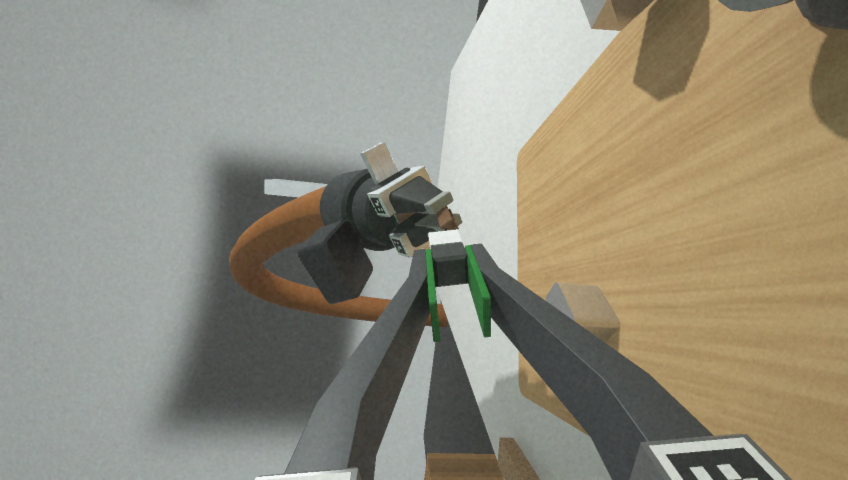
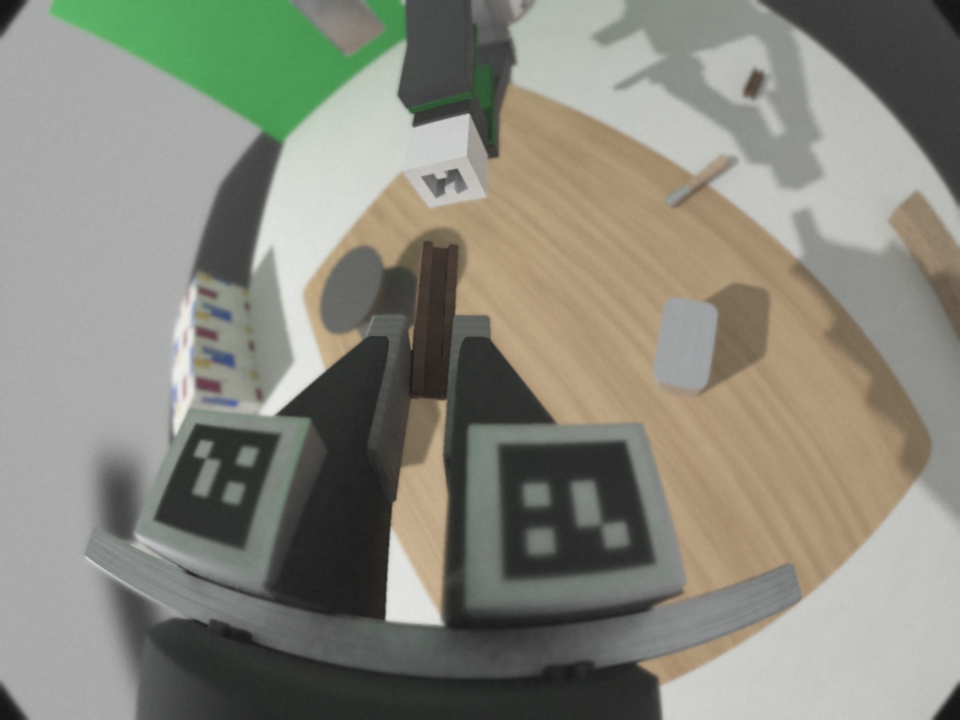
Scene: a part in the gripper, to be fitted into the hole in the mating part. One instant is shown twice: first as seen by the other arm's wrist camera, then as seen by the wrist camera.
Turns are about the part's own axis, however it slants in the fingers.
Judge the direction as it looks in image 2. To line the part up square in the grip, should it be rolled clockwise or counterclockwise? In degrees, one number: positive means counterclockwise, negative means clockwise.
+13.9
